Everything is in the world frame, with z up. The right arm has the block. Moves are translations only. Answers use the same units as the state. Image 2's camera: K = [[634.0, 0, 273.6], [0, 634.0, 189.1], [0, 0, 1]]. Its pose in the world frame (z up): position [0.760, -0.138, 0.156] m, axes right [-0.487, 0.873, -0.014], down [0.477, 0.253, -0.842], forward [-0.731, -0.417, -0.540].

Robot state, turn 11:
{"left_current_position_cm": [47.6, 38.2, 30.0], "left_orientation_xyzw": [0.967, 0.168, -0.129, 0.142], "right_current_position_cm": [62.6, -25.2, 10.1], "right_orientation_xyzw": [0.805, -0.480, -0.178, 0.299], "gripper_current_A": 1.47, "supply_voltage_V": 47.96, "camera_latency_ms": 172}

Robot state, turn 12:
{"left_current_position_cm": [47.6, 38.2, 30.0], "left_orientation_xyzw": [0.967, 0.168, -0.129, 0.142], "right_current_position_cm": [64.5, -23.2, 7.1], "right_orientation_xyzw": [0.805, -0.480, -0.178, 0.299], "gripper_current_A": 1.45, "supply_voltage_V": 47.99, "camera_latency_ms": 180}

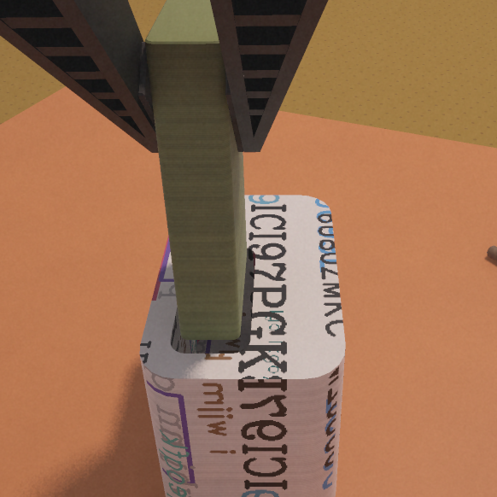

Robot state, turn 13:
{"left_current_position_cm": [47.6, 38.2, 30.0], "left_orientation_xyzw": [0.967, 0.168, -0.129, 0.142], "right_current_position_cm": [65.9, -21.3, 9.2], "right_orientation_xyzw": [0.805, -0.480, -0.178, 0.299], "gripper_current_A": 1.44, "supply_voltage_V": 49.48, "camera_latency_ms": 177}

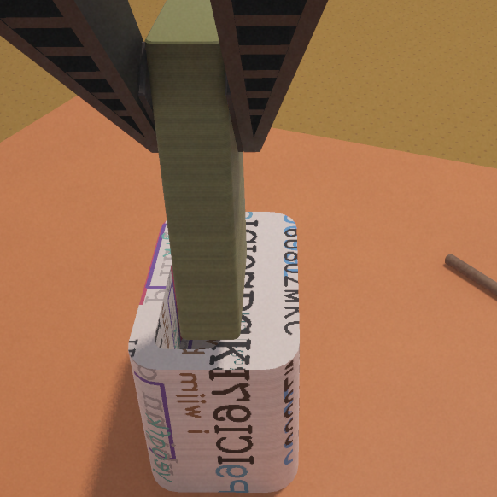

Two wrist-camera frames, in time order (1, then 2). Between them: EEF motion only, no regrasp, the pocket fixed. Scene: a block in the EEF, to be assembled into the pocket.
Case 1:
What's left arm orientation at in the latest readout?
[0.967, 0.168, -0.129, 0.142]

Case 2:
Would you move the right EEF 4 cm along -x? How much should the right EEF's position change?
[-4.0, 0.0, 0.0]
